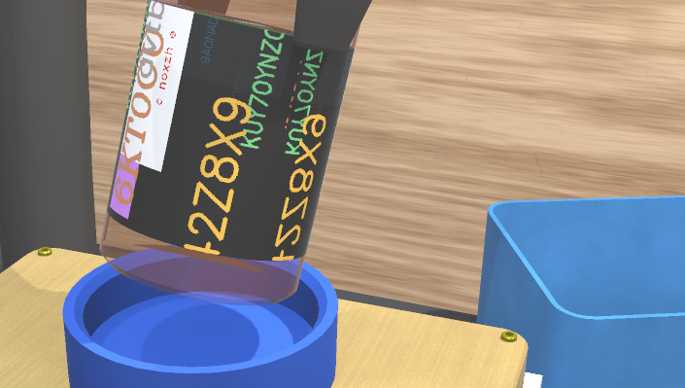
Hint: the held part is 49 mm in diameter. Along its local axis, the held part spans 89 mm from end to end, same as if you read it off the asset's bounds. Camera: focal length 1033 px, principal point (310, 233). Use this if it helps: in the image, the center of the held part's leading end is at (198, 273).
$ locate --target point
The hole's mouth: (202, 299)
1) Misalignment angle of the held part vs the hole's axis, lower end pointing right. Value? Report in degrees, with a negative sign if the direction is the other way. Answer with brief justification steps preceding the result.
Lower end at (198, 273)
50 mm back along its center line: (242, 71)
If it were straight, that would be at (192, 74)
The difference has a component of 50.6 px right
At about 4.37 px/mm, that's 50.6 / 4.37 = 11.6 mm
Its tail end leans asin(11.6 / 50) = 13° that way, so its lower end points left
Answer: -13
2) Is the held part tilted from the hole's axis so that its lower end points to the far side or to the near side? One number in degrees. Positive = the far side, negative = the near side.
-11
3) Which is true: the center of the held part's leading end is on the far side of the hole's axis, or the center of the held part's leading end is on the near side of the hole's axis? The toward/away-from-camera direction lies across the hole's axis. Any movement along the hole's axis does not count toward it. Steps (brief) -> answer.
Lower end at (198, 273), hole at (202, 299)
Gap along the axis ≈ 6.8 mm
Pushed straight in, it lands at (198, 297)
Its miss has a component of 2.3 px to the far side
Scale that way ≈ 1.92 px/mm
Offset = 2.3 / 1.92 = 1.2 mm
Answer: far side
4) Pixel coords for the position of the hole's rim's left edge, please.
(82, 304)
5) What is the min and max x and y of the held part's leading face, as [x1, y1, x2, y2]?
[107, 244, 287, 305]
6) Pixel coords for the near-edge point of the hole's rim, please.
(203, 361)
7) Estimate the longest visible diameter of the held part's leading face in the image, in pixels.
184
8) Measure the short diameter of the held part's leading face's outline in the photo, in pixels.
49
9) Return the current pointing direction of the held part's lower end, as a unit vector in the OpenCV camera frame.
[-0.23, 0.95, 0.20]
